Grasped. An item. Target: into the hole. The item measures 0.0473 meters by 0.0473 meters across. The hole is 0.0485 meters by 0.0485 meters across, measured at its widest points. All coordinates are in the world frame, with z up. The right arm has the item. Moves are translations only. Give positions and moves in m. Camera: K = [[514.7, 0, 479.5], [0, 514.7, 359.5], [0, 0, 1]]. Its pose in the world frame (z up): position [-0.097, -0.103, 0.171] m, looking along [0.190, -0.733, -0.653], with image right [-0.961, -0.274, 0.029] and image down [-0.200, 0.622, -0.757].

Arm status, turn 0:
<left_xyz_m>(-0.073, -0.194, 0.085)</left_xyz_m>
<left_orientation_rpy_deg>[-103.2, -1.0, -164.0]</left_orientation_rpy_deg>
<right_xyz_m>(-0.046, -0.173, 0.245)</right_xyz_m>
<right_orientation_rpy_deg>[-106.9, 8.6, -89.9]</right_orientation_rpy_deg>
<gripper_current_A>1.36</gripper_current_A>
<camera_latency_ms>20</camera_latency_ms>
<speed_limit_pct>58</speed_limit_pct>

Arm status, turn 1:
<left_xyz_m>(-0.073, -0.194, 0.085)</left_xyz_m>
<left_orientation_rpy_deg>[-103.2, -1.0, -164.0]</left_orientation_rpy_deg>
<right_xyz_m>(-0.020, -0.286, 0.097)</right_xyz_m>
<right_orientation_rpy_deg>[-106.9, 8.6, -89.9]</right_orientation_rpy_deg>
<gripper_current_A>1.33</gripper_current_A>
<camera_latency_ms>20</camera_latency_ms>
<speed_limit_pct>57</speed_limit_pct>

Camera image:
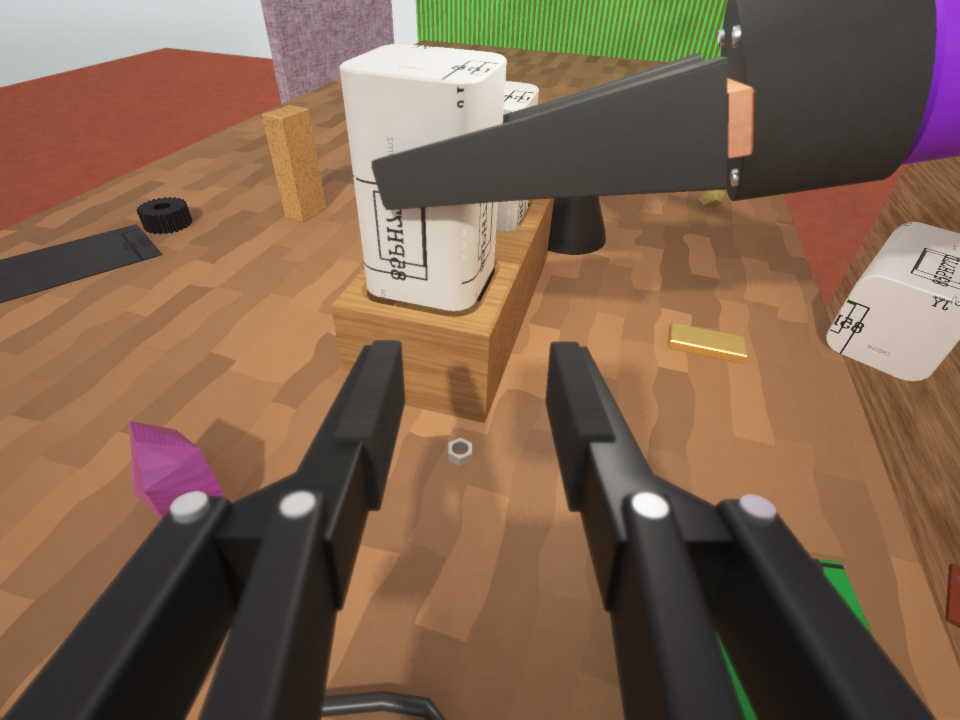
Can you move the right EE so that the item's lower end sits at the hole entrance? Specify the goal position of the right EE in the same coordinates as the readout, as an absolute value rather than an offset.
(-0.020, -0.286, 0.097)
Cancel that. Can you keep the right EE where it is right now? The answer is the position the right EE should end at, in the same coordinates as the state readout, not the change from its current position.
(-0.020, -0.286, 0.097)
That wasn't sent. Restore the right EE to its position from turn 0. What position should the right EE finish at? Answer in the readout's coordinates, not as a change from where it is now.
(-0.046, -0.173, 0.245)
